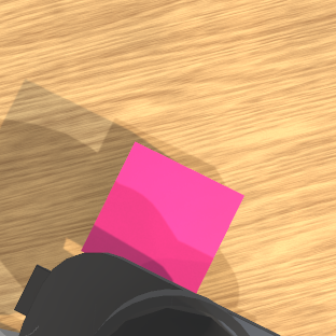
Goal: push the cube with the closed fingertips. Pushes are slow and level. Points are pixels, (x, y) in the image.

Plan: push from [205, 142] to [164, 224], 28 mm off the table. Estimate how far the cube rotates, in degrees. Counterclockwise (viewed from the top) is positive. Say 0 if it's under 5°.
0
